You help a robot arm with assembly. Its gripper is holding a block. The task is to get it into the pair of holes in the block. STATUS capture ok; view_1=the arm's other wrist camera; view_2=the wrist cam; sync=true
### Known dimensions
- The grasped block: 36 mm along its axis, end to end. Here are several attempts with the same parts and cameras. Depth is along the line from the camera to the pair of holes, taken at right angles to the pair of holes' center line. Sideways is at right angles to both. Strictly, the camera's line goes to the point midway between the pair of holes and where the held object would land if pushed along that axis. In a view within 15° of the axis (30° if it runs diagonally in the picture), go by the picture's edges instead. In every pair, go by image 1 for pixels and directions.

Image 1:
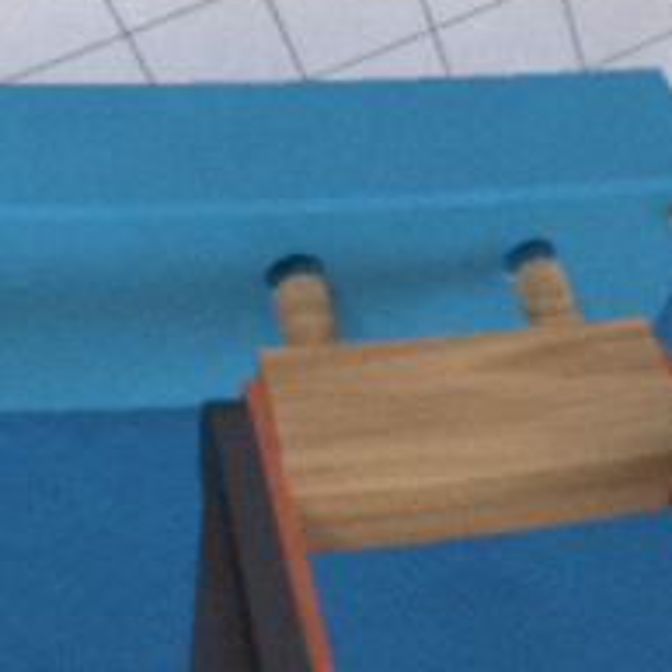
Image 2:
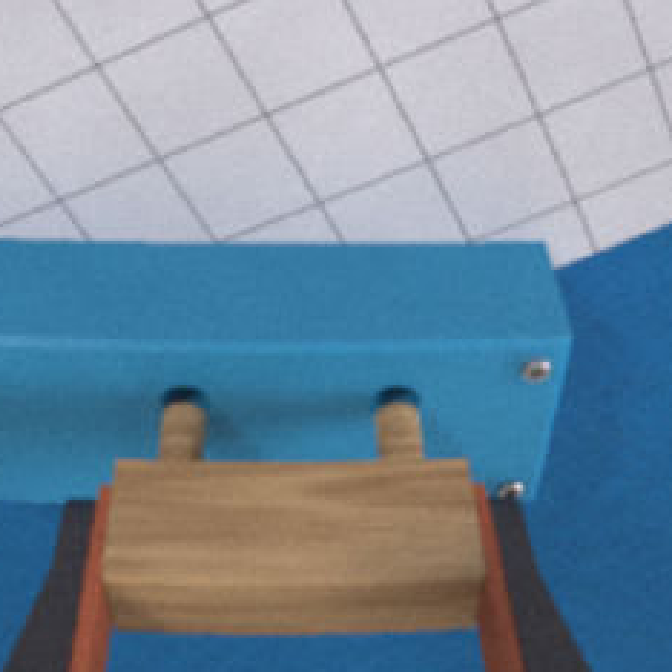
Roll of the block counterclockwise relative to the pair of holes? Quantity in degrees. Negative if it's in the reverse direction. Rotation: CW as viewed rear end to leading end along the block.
0

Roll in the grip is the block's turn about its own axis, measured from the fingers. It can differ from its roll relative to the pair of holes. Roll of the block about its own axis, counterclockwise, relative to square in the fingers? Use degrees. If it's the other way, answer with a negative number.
0

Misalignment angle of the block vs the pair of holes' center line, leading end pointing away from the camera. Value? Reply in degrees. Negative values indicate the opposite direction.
0

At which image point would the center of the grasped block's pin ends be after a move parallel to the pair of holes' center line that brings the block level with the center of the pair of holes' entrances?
x=415, y=268

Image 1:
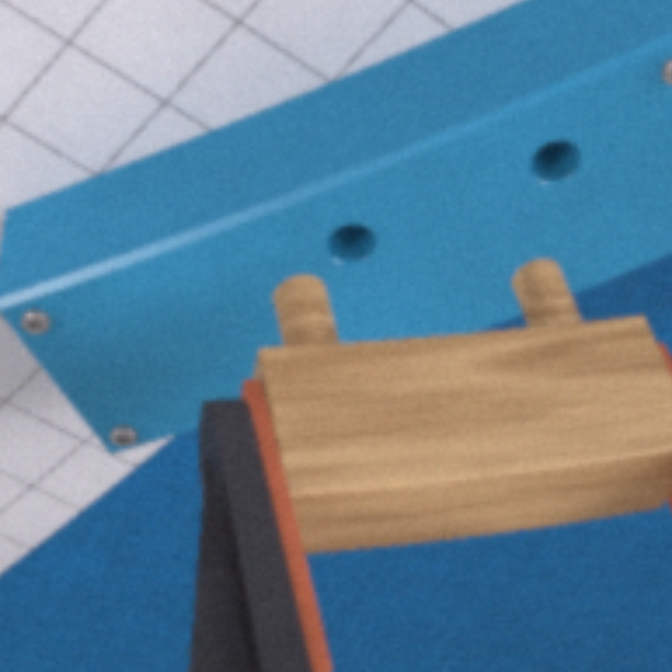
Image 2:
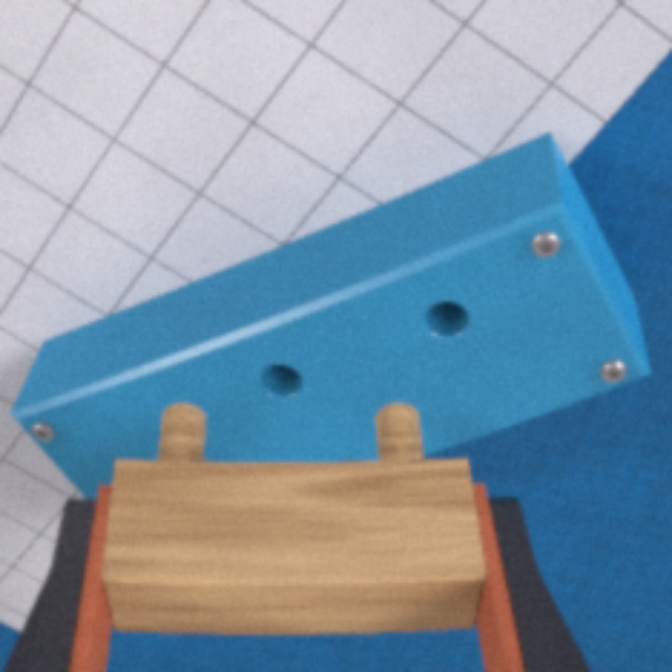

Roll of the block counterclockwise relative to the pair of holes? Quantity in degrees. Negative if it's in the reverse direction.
-31

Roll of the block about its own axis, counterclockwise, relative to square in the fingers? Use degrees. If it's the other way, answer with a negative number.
0

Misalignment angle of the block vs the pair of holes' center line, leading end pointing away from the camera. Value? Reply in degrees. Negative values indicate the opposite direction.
-7

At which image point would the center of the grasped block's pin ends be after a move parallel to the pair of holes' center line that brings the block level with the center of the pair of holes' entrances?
x=397, y=171

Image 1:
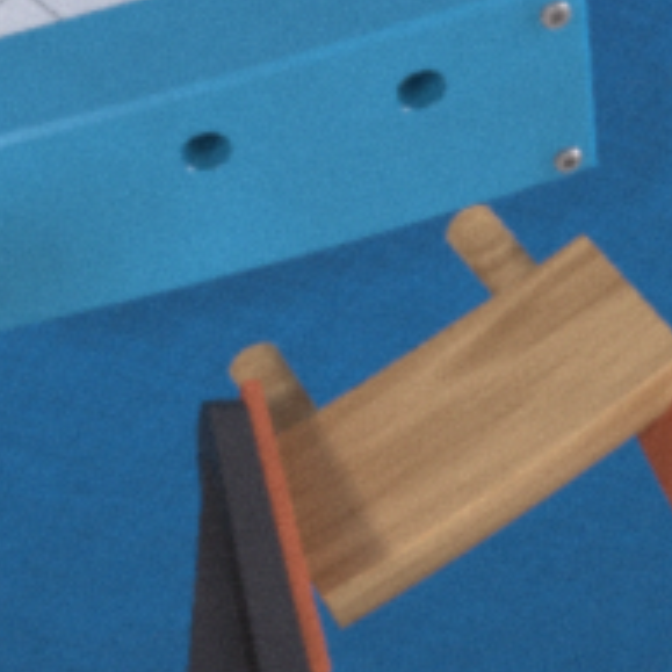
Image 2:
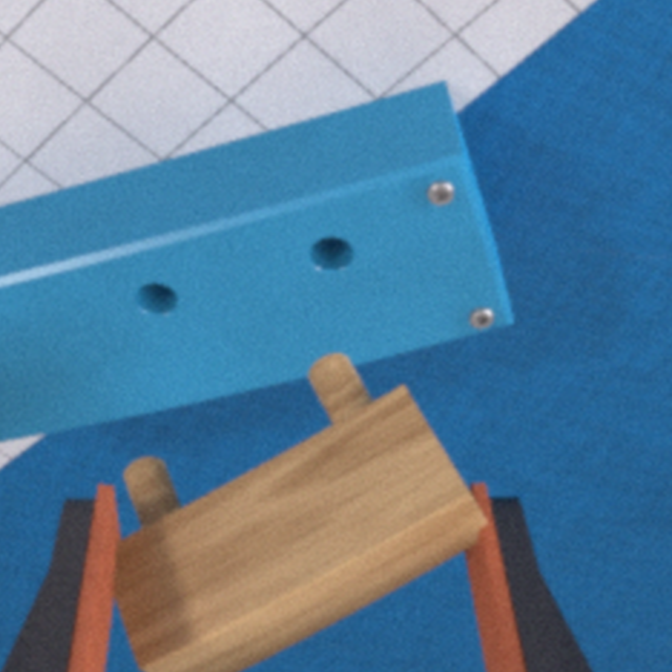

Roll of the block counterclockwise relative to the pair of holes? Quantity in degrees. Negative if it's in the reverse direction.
4

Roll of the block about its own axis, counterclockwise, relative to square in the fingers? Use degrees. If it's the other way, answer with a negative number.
23

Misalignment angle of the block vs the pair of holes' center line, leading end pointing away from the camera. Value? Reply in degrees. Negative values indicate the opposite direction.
-9

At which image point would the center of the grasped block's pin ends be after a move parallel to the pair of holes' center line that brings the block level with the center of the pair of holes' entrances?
x=311, y=123

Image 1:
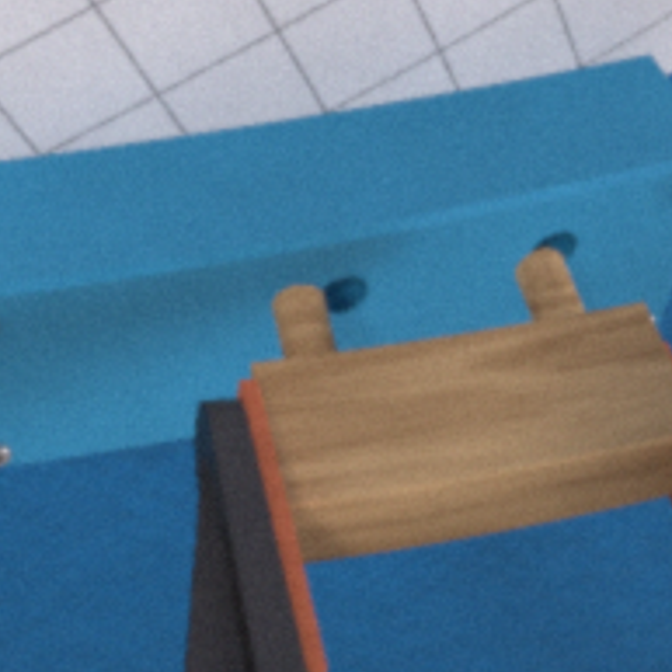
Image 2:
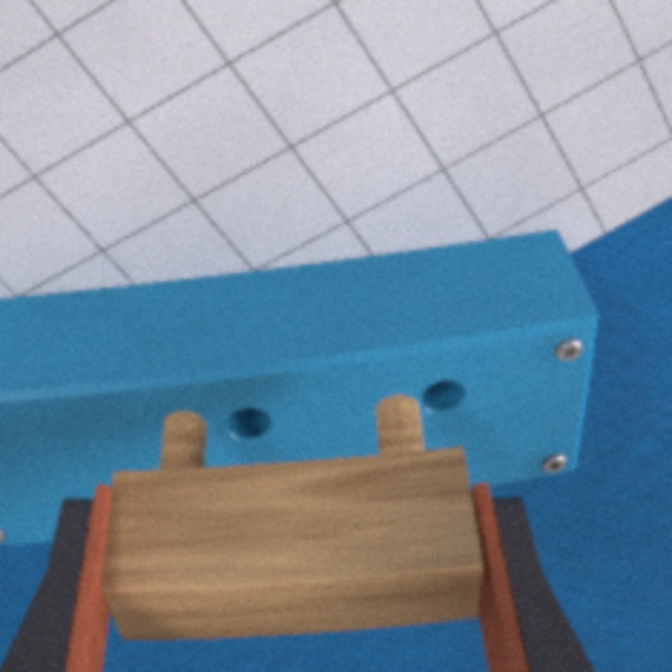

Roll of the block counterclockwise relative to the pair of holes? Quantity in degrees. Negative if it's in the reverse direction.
2

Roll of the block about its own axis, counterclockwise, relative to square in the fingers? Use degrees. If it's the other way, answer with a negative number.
6

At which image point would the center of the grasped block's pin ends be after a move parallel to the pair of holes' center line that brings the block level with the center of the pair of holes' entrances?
x=397, y=235
